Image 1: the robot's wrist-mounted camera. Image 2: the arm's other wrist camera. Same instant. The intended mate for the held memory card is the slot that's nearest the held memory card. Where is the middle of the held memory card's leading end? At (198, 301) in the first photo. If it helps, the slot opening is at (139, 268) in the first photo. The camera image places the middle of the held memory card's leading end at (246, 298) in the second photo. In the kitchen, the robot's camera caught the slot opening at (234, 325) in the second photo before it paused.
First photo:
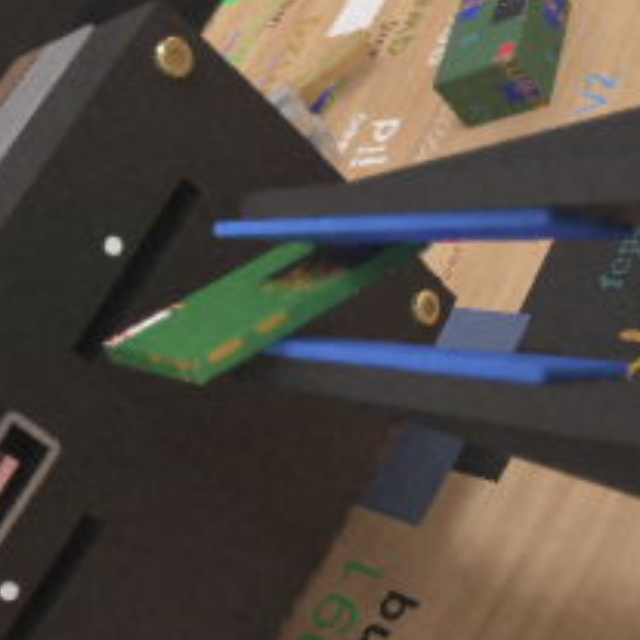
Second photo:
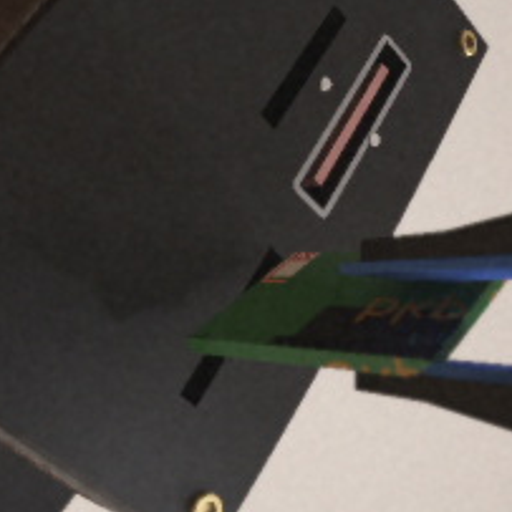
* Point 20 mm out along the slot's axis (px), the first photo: (239, 268)
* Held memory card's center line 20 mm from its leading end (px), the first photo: (265, 301)
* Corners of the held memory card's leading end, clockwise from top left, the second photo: (185, 337), (295, 251), (298, 265), (190, 352)
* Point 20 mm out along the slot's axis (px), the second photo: (329, 331)
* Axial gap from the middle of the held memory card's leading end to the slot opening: 7.6 mm
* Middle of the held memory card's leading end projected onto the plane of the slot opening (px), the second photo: (214, 298)
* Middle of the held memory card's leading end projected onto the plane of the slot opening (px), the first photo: (163, 299)
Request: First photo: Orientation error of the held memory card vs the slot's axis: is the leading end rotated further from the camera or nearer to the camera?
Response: Further
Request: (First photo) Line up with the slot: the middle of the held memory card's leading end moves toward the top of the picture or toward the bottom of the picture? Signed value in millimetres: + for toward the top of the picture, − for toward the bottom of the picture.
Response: 3.6
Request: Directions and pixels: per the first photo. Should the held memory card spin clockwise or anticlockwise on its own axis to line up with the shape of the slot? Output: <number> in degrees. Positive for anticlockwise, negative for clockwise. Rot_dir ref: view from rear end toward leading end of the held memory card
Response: 26
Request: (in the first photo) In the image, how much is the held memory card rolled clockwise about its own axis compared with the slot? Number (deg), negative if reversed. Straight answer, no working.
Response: 26
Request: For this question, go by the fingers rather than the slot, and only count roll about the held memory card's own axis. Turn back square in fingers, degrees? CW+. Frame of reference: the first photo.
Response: +30°
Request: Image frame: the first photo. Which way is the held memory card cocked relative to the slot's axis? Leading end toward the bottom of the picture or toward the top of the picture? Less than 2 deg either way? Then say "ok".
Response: ok
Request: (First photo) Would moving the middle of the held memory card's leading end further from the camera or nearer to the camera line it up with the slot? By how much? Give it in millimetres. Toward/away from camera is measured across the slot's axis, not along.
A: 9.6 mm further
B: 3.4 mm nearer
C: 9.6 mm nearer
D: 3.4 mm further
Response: B
